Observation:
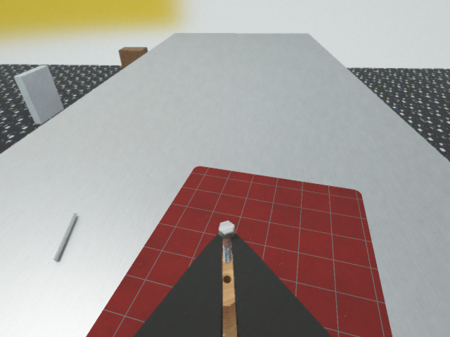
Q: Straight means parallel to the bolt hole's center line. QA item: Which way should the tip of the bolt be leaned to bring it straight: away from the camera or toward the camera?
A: The tip should be leaned 8° toward the camera.

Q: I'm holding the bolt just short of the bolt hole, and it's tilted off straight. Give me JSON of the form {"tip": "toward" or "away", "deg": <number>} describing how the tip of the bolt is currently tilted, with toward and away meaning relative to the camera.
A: {"tip": "away", "deg": 8}

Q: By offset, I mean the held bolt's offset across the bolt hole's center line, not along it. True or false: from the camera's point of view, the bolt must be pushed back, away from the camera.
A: False
